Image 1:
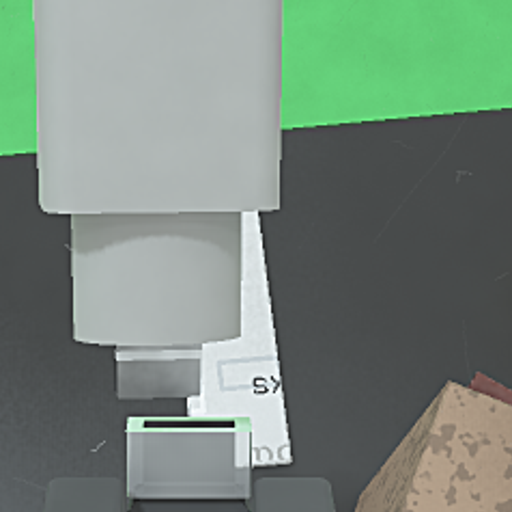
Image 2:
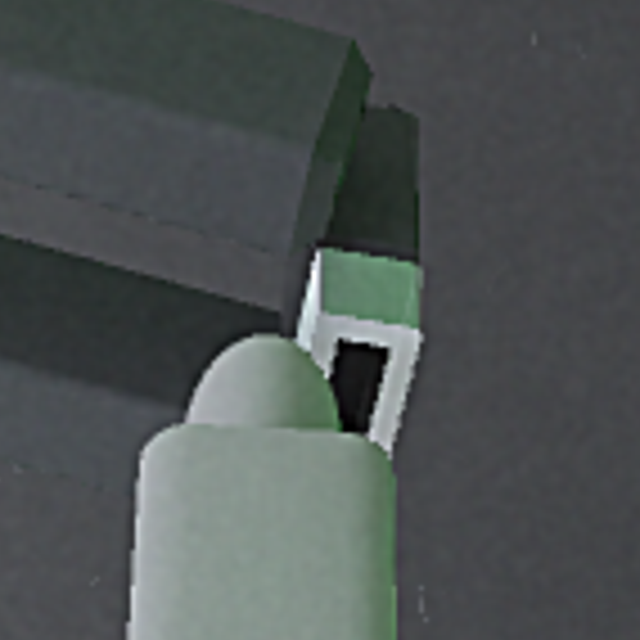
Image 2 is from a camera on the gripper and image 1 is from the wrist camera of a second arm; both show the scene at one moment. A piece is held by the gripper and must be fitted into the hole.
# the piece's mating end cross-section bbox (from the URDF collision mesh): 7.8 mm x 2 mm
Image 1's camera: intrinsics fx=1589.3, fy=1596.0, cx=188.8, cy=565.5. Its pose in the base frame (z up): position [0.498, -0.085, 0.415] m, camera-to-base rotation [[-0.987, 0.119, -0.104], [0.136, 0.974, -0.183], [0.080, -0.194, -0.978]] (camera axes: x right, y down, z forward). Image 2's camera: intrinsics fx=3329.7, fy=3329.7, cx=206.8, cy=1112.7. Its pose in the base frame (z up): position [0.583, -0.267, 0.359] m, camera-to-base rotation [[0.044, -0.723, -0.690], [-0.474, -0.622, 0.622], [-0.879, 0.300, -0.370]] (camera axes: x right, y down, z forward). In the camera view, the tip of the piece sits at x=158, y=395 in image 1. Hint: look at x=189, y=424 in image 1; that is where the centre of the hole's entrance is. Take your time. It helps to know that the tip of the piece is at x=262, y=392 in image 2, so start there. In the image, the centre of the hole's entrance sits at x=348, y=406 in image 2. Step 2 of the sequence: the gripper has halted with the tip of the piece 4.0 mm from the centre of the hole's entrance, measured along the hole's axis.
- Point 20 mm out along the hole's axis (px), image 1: x=189, y=211
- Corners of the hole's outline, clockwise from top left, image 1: x=143, y=420, x=234, y=420, x=235, y=427, x=142, y=427
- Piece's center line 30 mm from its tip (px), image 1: x=156, y=51
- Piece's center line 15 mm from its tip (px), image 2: x=258, y=561
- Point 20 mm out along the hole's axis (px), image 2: x=349, y=630
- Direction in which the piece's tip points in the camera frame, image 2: [0.03, -0.74, 0.67]
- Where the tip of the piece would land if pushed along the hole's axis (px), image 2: x=263, y=349
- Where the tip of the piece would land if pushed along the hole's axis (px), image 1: x=158, y=438
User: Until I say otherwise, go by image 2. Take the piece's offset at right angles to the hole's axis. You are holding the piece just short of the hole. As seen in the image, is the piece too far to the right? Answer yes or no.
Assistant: No
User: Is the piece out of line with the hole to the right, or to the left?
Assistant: left
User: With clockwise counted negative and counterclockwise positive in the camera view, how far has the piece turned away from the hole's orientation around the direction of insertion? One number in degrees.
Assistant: +7°
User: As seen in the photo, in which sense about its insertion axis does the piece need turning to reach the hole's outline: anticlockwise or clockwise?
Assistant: clockwise
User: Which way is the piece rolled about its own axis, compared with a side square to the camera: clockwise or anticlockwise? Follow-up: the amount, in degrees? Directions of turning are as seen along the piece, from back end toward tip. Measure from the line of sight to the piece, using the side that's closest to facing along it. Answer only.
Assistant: Clockwise, 2°
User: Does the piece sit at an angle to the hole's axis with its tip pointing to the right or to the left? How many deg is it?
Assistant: 0°
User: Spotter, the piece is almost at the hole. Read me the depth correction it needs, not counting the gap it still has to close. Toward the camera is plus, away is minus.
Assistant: -3.9 mm
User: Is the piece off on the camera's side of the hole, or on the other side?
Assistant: the camera's side
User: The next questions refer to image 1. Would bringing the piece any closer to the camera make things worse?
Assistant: Yes
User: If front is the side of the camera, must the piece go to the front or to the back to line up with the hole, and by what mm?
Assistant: To the back, 5.5 mm.
